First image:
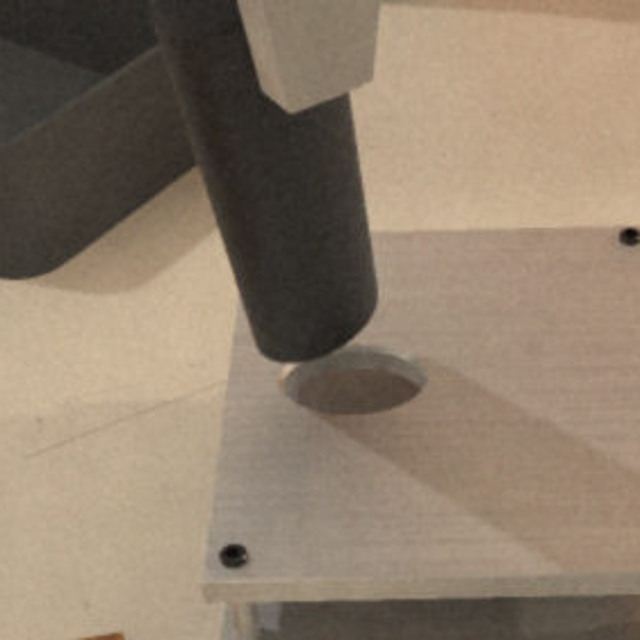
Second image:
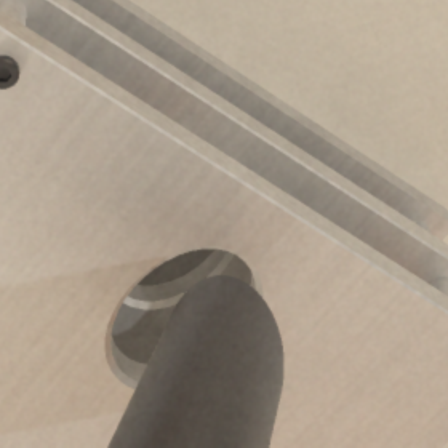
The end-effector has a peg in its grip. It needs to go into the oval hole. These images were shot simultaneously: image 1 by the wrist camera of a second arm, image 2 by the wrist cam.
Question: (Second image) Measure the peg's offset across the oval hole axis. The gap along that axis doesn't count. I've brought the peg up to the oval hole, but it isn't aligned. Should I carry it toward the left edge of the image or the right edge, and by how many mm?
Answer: The left edge, 5.3 mm
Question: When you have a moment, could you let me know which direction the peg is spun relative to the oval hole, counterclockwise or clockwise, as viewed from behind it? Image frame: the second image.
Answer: Counterclockwise
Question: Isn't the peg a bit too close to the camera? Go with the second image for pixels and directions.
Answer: Yes
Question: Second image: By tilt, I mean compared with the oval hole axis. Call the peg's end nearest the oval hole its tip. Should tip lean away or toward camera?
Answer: toward
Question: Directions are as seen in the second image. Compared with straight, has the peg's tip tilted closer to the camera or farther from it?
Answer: Farther from the camera.
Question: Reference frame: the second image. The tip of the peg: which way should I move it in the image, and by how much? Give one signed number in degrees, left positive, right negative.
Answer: 13°
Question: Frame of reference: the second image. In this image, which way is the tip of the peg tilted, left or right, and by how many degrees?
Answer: Right, 13 degrees
